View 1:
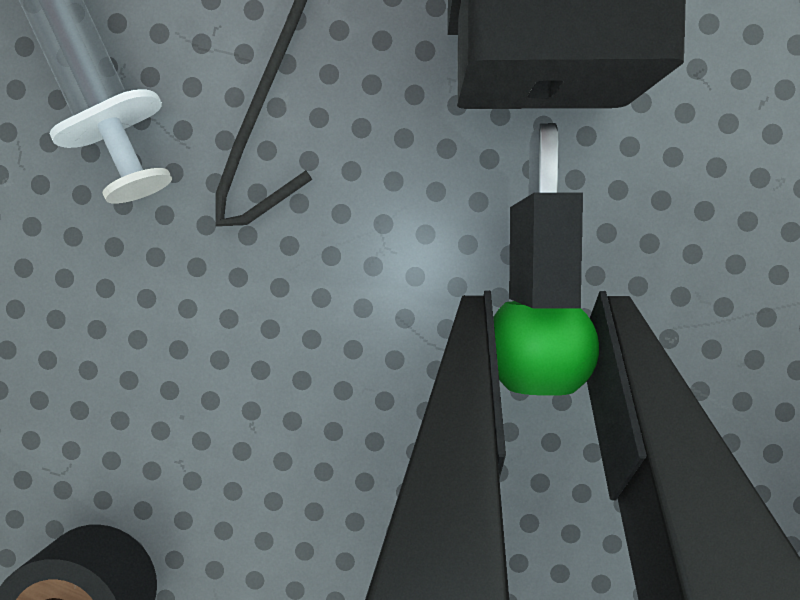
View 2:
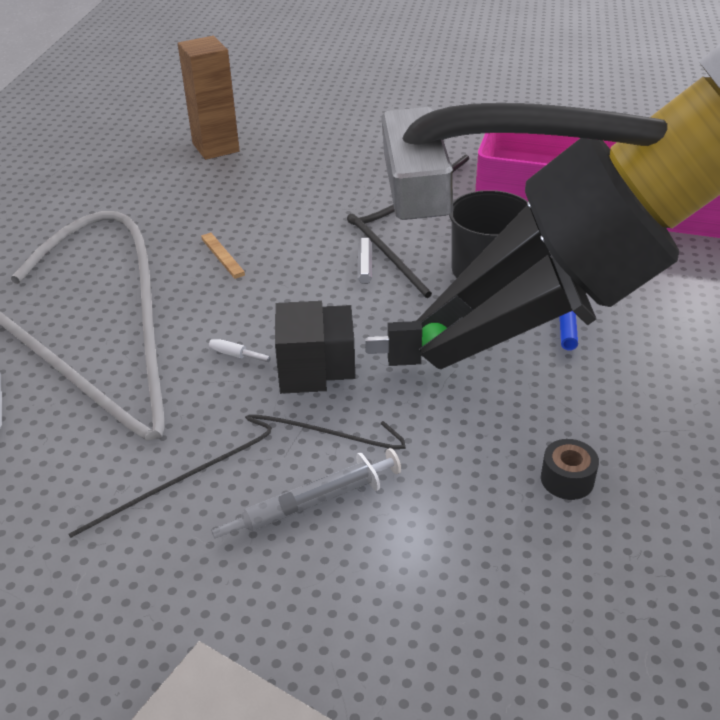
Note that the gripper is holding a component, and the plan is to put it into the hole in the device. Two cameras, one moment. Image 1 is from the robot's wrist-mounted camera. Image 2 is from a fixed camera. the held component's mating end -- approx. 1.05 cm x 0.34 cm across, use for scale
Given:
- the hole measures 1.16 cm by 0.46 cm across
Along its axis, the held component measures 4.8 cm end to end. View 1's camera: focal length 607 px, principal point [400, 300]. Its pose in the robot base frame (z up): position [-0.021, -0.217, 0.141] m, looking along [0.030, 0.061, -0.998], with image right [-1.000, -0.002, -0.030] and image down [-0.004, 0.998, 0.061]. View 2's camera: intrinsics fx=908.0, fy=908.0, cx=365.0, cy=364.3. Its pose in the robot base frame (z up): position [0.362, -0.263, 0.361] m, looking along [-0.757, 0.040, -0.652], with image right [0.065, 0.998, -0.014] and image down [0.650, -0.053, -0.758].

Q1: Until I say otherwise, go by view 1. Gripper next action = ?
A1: It's lined up and straight, so slide it straight in.
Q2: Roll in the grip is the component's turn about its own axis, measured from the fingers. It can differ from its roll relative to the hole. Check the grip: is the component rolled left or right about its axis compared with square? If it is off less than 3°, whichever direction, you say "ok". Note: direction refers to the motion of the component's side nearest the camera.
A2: ok
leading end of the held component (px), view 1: [543, 128]
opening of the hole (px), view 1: [544, 90]
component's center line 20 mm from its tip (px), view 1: [541, 237]
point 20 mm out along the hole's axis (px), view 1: [542, 200]
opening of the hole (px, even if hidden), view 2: [353, 346]
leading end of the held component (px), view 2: [365, 345]
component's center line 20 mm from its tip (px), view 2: [400, 343]
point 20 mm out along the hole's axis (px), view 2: [388, 344]
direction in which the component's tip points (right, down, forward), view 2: [-1.00, 0.05, -0.04]
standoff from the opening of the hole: 6.9 mm
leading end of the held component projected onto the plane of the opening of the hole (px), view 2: [353, 346]
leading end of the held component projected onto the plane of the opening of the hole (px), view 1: [544, 90]
